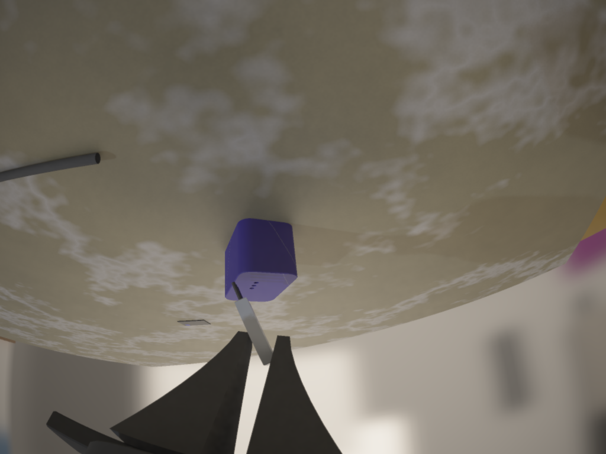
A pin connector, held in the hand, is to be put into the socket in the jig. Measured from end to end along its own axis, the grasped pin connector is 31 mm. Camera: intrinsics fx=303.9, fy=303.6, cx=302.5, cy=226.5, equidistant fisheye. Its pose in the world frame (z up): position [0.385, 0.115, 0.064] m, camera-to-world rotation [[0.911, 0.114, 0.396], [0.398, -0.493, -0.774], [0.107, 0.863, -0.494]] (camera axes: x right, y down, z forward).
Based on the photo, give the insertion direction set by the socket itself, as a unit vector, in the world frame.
[0.00, 0.00, -1.00]
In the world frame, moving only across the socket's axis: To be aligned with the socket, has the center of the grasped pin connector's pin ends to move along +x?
yes
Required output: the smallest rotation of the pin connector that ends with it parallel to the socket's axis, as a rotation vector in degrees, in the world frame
[5, -20, 0]
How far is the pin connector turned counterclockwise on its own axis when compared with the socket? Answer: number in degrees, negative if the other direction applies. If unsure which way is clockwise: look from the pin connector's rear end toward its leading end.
23
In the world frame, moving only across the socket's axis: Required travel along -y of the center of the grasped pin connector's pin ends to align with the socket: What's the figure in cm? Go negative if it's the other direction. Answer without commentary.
0.95
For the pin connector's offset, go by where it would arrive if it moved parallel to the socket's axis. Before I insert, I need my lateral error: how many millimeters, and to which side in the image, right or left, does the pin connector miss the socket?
7.4 mm, left
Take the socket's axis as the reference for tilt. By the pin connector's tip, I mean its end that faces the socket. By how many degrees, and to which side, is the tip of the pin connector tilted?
21° to the left
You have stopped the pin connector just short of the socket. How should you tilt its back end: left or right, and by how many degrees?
Left, 21°
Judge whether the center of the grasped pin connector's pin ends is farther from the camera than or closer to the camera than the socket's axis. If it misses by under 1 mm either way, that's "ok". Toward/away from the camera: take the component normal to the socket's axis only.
closer
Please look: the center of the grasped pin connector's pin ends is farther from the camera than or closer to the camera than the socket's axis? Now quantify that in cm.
closer, 1.17 cm
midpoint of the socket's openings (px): (253, 285)
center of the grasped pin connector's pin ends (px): (234, 285)
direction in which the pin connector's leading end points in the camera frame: [-0.45, -0.81, 0.39]
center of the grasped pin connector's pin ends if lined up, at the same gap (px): (254, 294)
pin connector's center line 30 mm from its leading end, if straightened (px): (238, 366)
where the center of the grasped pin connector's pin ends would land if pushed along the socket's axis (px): (234, 275)
